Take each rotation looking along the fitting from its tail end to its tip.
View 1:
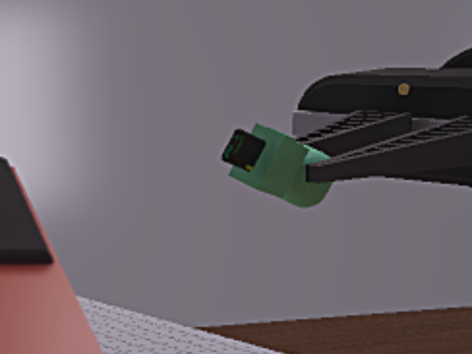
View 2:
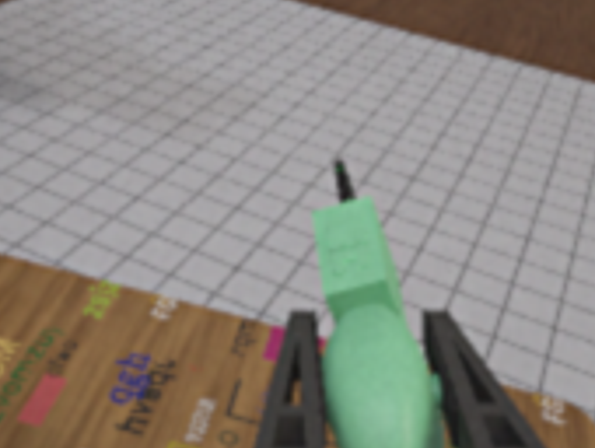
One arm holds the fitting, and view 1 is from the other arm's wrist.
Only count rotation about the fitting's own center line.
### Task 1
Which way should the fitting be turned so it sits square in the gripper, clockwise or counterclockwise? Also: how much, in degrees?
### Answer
Clockwise, 17.4°
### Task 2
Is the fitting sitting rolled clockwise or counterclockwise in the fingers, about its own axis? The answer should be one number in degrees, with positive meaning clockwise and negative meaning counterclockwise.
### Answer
-17.4
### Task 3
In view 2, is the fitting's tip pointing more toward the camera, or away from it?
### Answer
Away
